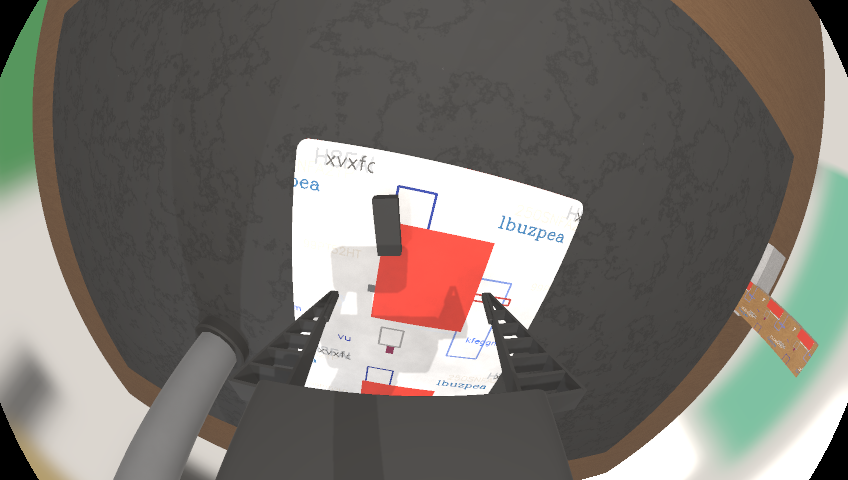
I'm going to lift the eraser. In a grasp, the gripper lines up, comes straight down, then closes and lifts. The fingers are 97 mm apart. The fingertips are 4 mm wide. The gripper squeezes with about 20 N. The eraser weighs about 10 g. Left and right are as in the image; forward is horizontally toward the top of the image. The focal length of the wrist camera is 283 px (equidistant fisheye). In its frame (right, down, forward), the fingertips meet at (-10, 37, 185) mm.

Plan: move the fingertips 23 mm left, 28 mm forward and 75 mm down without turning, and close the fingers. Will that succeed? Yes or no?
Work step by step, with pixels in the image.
Open fingertips: (332, 216) and (442, 216)
Their height above the table: 6 mm
Way in: clear.
The fingers overlap it by 6 mm from their tips.
Width at the pads: 20 mm
Once gripped, the pads press on it head-on.
Weight: about 10 g
Center of mass: (387, 225), 9 mm horizontally from the middle of where it's gripped
The pads can hold that.
Answer: Yes
